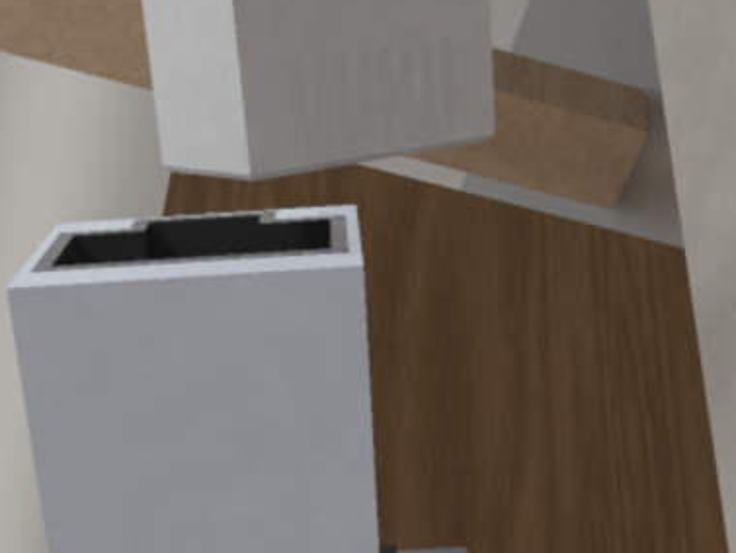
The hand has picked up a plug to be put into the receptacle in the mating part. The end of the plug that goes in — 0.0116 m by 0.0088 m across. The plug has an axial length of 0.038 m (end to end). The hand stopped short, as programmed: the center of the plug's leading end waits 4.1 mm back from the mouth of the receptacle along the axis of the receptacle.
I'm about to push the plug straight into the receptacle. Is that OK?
Not yet. Turn the plug 34° clockwise, as seen from its back end. Move the plug 5.9 mm left and 5.8 mm away from the camera. Then guide it straight in.

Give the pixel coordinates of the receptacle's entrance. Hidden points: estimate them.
[196, 242]

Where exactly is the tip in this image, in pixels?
[330, 156]

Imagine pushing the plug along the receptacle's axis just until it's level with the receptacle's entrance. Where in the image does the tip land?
[337, 259]
